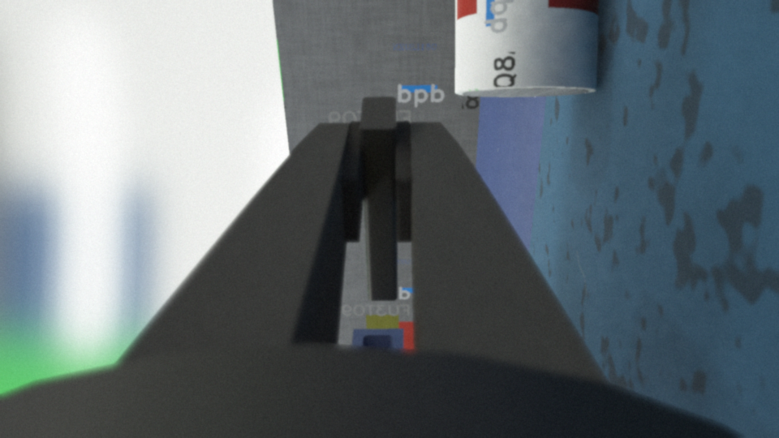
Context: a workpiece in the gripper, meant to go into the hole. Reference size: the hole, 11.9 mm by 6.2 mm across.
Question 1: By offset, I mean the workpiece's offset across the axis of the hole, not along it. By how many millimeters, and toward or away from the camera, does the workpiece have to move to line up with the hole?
10 mm toward the camera.

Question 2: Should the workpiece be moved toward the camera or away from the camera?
toward the camera

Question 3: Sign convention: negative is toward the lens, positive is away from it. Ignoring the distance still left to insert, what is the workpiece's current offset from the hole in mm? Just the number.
10

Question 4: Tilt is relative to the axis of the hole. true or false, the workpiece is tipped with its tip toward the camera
false

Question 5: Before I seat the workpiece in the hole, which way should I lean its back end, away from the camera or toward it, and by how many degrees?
Away from the camera, by 10 degrees.

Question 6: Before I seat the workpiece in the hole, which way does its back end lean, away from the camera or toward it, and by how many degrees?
Toward the camera, by 10 degrees.

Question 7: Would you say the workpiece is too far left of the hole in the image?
No
